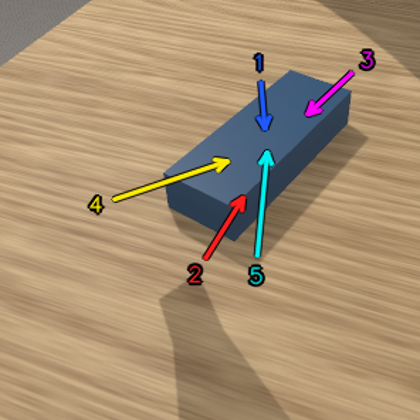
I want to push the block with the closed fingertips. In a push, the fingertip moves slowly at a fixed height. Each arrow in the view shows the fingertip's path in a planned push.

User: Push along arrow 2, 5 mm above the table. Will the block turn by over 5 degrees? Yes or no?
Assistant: No
